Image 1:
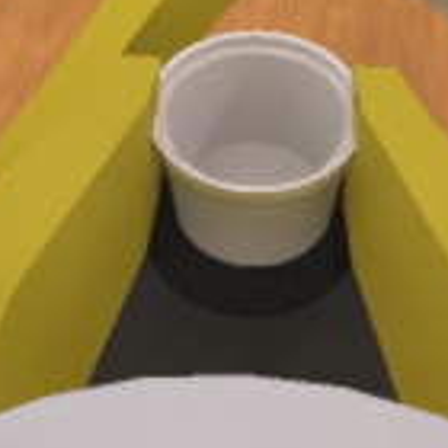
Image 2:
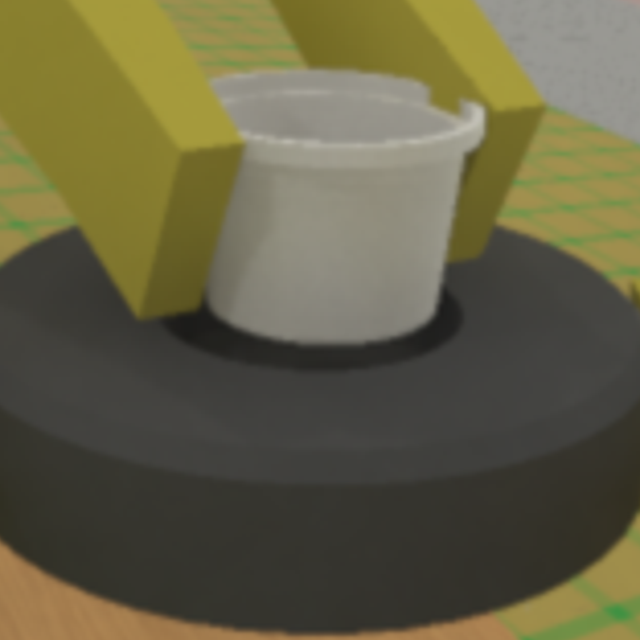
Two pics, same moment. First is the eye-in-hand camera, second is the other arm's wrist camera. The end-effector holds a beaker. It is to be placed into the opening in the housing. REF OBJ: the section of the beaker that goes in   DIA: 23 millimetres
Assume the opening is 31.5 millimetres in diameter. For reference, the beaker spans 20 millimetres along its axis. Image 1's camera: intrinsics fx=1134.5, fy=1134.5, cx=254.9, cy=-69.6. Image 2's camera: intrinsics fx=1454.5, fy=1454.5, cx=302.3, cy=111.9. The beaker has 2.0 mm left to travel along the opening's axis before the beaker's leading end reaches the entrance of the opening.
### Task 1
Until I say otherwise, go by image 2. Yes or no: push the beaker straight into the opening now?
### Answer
Yes. It's lined up and straight, so guide it straight in.
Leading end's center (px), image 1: (253, 200)
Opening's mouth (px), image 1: (251, 223)
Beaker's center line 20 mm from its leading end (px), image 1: (256, 105)
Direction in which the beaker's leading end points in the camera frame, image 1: [-0.02, 0.79, 0.61]
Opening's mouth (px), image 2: (309, 306)
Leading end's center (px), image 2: (321, 297)
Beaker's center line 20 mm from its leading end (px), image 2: (329, 104)
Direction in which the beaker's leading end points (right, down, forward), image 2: [-0.04, 0.97, 0.25]
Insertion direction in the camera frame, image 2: [-0.03, 0.97, 0.25]
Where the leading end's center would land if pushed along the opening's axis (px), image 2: (320, 315)
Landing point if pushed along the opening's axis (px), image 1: (253, 209)
